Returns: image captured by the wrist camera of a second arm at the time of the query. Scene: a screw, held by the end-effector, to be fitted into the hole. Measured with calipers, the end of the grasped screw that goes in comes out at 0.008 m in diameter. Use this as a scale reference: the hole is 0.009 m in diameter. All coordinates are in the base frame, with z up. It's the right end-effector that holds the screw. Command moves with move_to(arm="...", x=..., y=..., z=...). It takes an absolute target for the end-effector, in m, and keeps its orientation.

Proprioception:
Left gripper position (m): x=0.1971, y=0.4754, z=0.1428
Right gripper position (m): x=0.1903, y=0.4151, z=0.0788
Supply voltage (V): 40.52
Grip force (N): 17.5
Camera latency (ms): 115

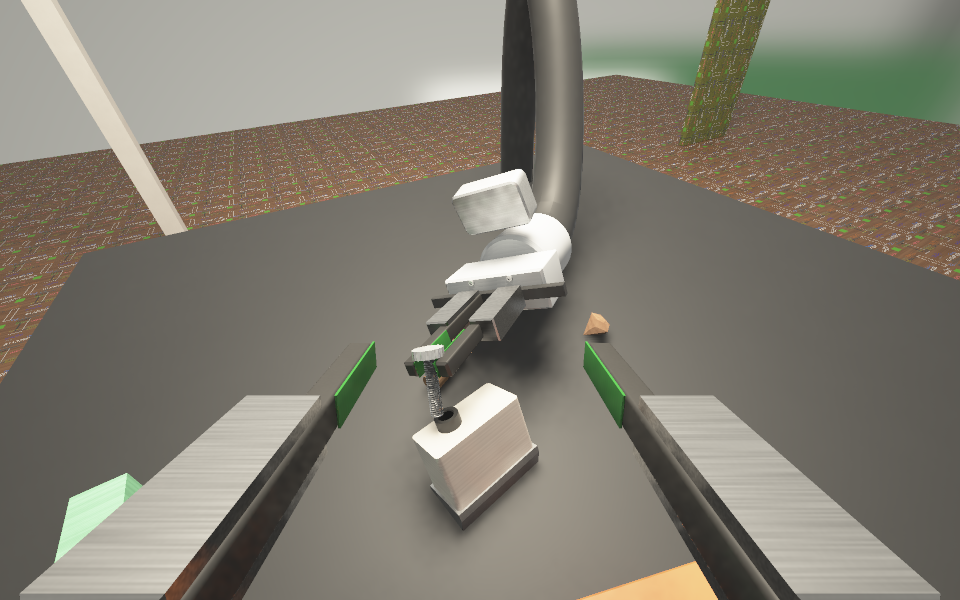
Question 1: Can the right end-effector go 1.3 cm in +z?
move_to(arm="right", x=0.1903, y=0.4151, z=0.0918)
